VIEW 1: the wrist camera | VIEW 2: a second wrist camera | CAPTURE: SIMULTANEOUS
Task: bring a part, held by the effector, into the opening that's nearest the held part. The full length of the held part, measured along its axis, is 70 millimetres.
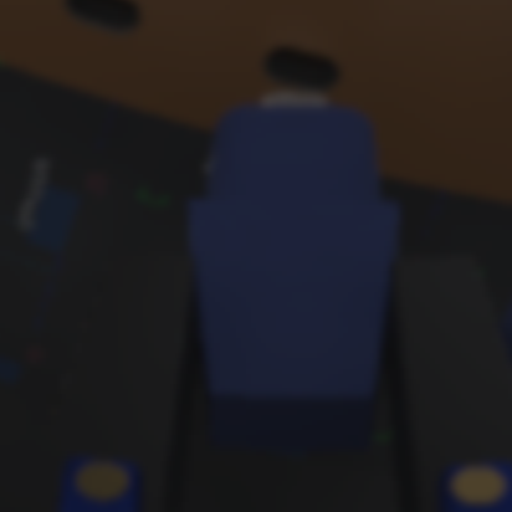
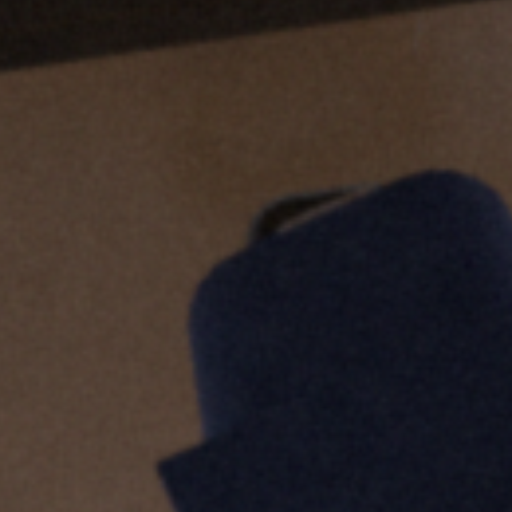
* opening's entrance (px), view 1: [301, 70]
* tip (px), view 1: [294, 107]
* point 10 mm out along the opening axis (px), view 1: [301, 101]
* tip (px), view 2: [339, 235]
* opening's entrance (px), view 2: [331, 234]
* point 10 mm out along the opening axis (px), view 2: [346, 290]
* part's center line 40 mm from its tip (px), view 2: [415, 505]
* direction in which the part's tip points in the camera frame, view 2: [0.00, -0.42, 0.91]
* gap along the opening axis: 7.2 mm
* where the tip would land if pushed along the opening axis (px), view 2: [329, 197]
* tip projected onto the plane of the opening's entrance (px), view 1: [295, 84]
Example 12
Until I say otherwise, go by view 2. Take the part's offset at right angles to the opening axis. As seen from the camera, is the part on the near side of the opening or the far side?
near
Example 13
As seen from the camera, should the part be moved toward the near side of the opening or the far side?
far
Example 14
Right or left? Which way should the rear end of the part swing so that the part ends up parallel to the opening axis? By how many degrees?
0°
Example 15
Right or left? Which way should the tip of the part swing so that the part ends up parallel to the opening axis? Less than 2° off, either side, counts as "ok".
ok
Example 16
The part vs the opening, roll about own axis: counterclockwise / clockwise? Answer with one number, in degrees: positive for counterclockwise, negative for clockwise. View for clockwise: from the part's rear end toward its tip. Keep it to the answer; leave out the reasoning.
18
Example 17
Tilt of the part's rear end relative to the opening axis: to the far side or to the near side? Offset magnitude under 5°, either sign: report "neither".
neither
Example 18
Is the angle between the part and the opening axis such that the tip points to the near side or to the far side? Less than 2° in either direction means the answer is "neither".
neither
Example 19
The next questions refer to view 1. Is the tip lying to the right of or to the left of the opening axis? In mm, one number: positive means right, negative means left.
-1.1
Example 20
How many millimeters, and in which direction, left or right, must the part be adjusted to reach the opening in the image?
1.1 mm, right
